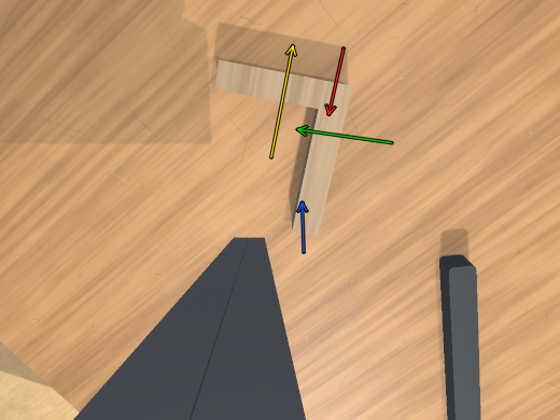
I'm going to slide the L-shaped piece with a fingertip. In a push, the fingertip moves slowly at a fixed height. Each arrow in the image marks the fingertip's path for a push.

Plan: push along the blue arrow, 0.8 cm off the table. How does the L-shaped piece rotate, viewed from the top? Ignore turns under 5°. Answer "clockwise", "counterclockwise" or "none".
none
